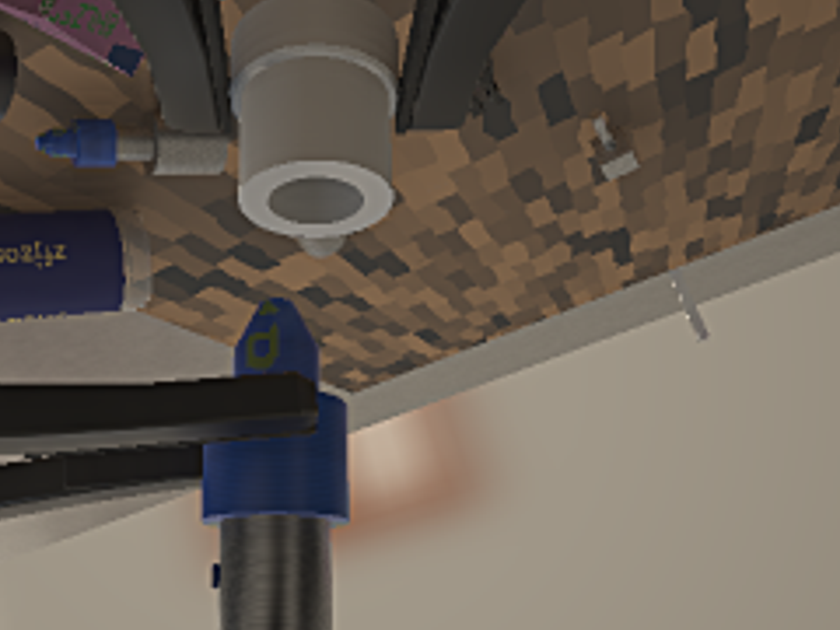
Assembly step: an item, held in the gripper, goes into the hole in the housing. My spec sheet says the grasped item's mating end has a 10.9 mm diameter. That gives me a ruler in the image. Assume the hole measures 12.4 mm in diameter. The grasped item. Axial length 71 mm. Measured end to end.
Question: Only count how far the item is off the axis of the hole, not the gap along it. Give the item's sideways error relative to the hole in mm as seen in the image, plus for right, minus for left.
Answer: -4.9 mm
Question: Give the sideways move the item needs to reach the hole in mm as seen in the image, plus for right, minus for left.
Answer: +4.9 mm
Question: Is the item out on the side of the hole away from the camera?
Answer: Yes
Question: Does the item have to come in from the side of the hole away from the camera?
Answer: Yes
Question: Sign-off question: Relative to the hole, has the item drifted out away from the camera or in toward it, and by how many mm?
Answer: Out away from the camera, 3.7 mm
